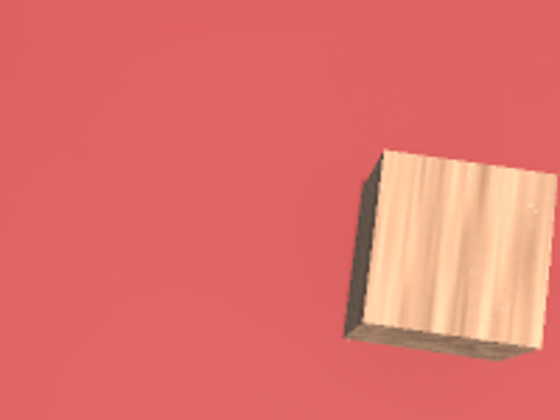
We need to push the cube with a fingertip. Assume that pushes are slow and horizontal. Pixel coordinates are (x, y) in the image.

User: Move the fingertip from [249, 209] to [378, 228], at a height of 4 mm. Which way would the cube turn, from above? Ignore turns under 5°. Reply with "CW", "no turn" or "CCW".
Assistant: CW
